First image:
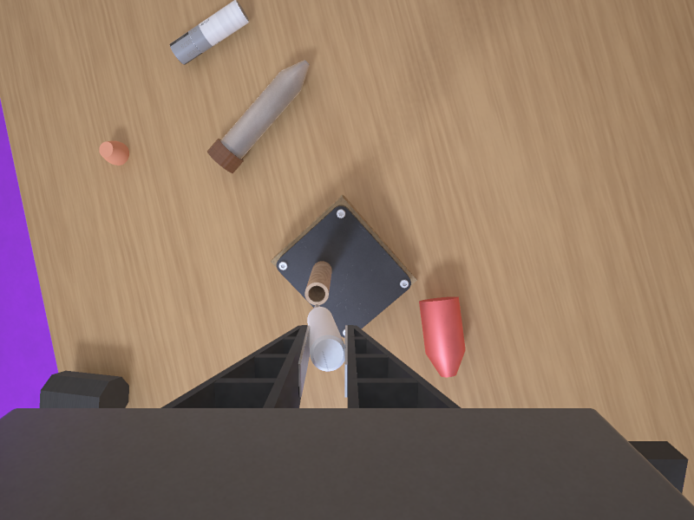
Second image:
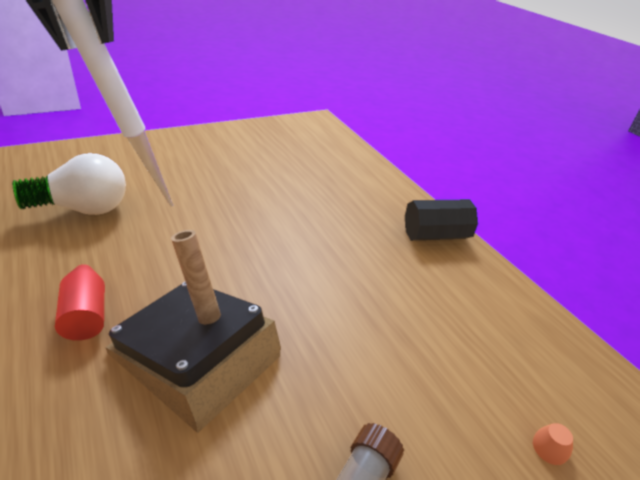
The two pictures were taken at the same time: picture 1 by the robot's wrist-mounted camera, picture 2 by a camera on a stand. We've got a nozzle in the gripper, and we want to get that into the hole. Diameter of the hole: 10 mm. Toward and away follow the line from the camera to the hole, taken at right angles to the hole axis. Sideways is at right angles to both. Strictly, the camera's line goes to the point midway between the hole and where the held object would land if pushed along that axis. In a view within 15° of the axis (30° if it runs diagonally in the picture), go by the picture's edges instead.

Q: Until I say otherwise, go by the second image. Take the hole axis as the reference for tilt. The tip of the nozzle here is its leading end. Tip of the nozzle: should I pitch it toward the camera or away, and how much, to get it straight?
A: Toward, 9.2°
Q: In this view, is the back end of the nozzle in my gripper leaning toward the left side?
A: Yes
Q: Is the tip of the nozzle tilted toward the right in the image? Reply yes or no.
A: yes
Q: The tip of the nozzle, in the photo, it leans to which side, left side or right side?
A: right
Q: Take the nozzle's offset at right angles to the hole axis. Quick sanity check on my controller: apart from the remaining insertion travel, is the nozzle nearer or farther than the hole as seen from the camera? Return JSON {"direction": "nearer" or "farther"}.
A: {"direction": "farther"}
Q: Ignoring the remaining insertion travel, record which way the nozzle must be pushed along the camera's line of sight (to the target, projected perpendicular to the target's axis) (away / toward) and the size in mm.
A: Toward, 1 mm
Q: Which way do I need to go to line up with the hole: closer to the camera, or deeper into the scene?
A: Closer to the camera.
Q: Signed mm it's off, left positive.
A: 1 mm
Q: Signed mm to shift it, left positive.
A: -1 mm
